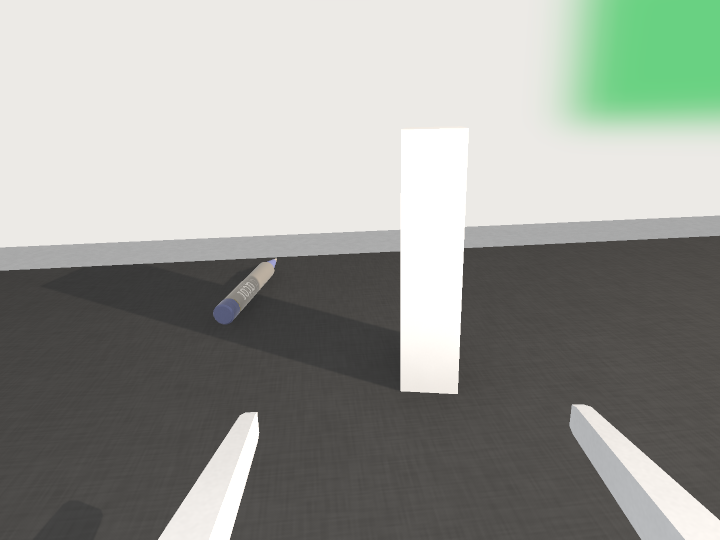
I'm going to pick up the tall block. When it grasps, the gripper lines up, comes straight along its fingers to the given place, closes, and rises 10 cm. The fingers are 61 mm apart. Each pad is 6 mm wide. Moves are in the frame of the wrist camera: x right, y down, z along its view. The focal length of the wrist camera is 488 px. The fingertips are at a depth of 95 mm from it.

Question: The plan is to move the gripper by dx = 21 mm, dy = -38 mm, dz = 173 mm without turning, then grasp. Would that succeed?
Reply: Yes.
